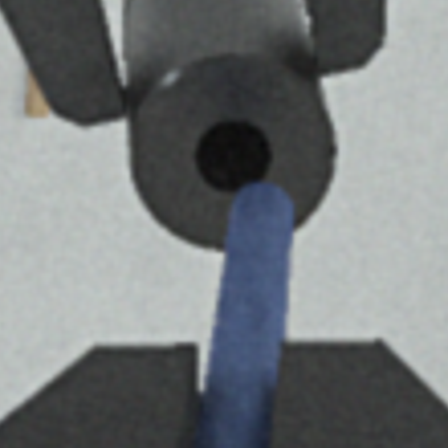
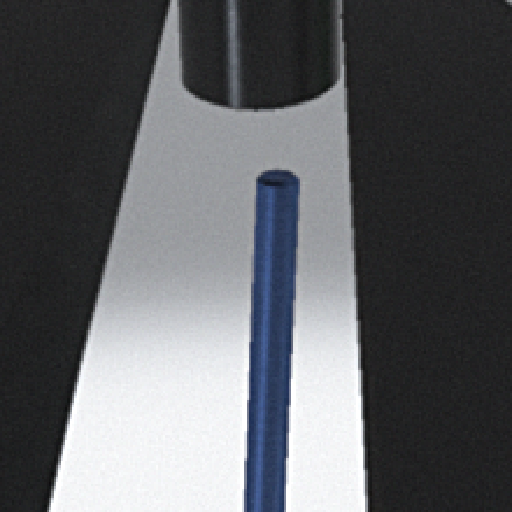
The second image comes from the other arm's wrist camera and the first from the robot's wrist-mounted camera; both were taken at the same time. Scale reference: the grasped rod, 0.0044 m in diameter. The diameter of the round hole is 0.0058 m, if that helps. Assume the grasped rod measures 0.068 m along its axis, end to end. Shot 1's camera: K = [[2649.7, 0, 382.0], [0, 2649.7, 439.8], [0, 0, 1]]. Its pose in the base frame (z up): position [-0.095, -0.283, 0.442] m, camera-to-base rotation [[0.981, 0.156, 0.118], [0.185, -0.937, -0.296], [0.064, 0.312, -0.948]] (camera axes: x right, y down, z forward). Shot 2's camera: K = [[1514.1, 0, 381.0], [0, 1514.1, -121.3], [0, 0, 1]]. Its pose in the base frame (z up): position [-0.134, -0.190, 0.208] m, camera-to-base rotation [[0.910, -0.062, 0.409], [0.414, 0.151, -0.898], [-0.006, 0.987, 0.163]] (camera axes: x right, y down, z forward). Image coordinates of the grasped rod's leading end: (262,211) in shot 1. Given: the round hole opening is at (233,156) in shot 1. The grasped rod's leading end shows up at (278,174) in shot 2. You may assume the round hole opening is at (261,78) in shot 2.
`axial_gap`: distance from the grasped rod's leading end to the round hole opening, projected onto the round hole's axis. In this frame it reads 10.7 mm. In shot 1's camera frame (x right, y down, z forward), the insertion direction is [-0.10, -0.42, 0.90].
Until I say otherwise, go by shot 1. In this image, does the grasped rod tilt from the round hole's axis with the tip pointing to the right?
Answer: Yes

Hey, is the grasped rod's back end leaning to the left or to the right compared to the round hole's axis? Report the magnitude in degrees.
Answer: Left, 3.8°

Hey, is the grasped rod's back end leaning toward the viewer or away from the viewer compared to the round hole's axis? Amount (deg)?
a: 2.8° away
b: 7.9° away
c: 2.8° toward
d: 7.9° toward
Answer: d

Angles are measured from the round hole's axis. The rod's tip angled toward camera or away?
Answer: away

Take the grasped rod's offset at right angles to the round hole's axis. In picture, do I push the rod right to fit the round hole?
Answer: No

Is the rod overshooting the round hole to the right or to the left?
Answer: right
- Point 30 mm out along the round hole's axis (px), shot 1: (257,312)
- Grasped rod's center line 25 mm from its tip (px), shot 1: (252,304)
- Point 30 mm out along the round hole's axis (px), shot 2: (268,348)
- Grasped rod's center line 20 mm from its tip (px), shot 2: (270,364)
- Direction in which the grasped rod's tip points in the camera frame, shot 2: [0.05, -0.99, -0.15]
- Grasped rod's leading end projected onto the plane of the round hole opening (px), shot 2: (275,75)
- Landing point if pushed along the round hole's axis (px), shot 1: (253,160)
